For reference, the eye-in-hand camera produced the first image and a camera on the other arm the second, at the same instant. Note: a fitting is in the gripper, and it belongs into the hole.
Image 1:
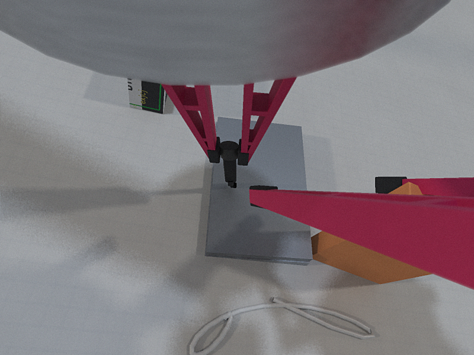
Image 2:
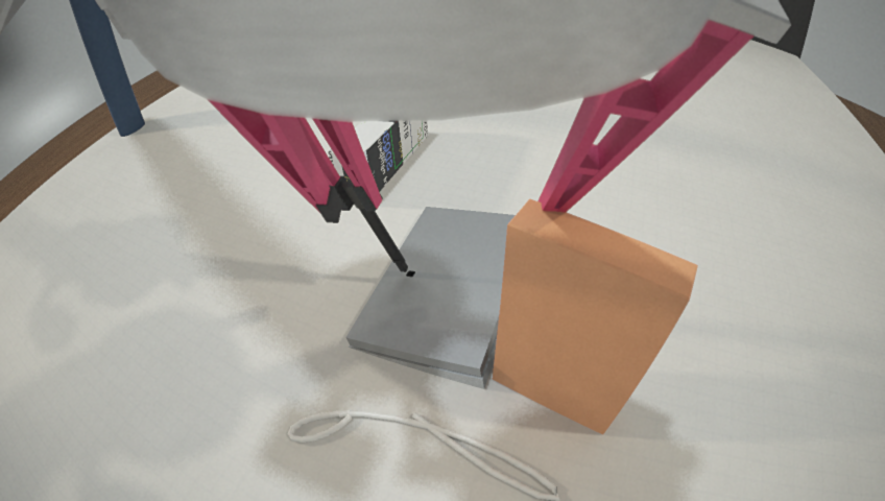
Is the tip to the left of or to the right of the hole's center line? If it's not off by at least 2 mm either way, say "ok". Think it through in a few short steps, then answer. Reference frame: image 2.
Tip at (404, 269), hole at (410, 273)
Gap along the axis ≈ 3.7 mm
Pushed straight in, it lands at (406, 274)
Its miss has a component of 4.5 px to the left
Scale that way ≈ 1.78 px/mm
Offset = 4.5 / 1.78 = 2.5 mm
Answer: left

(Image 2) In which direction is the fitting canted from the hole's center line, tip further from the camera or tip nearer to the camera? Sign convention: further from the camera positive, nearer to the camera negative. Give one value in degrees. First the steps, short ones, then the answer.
Tip at (404, 269)
50 mm back along its center line: (365, 207)
If it were straight, that would be at (383, 196)
The difference has a component of 3.4 px nearer to the camera
At about 1.1 px/mm, that's 3.4 / 1.1 = 3.1 mm
Its rear end leans asin(3.1 / 50) = 4° that way, so its tip points further from the camera
Answer: 4
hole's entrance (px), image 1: (233, 185)
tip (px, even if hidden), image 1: (230, 183)
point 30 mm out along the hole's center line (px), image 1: (239, 164)
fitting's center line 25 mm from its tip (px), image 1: (230, 172)
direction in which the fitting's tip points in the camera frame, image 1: [-0.01, 0.32, 0.95]
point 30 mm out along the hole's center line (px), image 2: (398, 232)
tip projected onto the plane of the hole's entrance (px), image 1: (230, 186)

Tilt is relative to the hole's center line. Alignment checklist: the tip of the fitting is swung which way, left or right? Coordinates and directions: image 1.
right

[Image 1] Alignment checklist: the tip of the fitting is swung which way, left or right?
right
